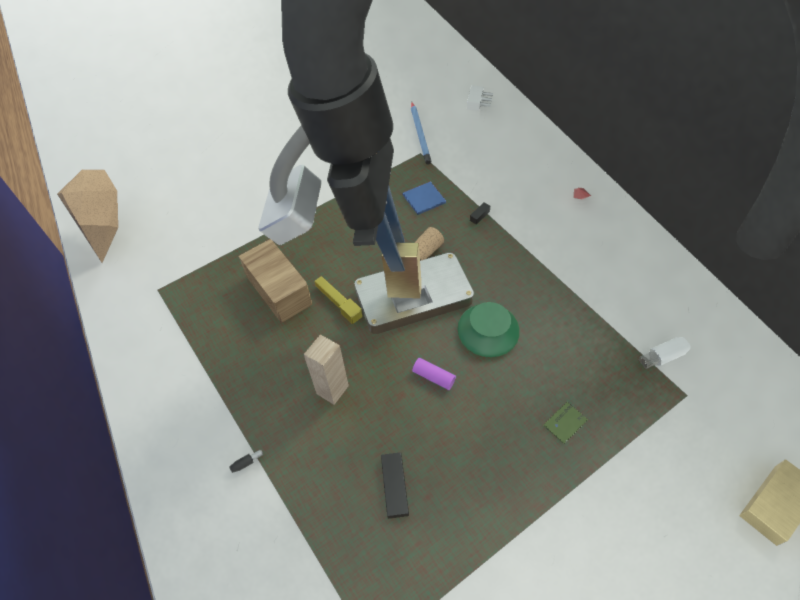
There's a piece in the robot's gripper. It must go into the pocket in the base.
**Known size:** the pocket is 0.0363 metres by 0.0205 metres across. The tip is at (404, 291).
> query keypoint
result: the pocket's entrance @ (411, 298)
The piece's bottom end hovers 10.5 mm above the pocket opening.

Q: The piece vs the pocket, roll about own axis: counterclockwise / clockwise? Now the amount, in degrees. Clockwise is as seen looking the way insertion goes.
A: 25° clockwise
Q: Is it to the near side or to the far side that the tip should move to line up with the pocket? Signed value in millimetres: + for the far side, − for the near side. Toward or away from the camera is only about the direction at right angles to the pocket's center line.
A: -2.6
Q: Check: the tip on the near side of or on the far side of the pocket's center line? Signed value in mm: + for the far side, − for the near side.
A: 2.6
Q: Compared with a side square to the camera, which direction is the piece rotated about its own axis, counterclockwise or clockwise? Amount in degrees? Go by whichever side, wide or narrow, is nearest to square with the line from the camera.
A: 11° clockwise
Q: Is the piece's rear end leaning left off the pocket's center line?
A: Yes
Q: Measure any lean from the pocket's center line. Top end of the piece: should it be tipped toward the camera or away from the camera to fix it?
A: toward
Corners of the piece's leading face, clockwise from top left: (390, 284), (421, 285), (419, 298), (388, 297)
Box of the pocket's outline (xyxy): [392, 286, 430, 311]
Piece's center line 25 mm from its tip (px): (403, 275)
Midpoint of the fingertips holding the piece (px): (399, 261)
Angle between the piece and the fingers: 10°
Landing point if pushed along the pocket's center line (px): (405, 297)
